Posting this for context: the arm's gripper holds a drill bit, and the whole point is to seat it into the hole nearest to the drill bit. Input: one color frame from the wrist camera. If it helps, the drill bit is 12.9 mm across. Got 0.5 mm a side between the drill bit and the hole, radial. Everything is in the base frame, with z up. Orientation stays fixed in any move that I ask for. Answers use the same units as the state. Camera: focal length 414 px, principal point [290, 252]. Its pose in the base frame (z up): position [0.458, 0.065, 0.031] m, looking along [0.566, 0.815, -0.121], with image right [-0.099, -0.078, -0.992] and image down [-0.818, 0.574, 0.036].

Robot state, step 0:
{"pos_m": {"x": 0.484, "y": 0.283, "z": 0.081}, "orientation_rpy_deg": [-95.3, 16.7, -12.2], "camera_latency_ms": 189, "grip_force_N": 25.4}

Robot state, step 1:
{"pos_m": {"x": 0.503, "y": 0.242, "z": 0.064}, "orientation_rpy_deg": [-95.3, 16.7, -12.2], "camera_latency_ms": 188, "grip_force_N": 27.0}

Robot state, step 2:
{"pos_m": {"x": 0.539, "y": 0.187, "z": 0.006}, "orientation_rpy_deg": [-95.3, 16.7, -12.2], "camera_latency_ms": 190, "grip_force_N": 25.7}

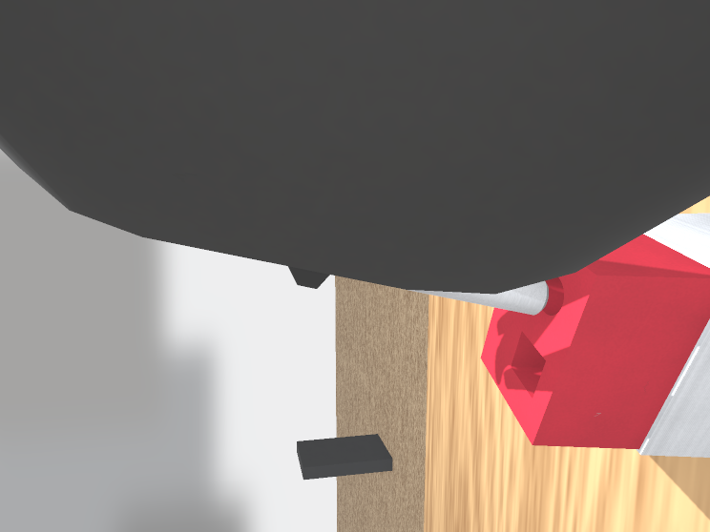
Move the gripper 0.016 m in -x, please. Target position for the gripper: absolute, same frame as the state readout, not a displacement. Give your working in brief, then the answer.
Now at {"x": 0.539, "y": 0.187, "z": 0.006}
Move by {"x": -0.016, "y": 0.000, "z": 0.000}
x: 0.539 - 0.016 = 0.523
y: 0.187 + 0.000 = 0.187
z: 0.006 + 0.000 = 0.006
=> {"x": 0.523, "y": 0.187, "z": 0.006}
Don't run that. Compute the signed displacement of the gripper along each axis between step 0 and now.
{"x": 0.055, "y": -0.096, "z": -0.075}
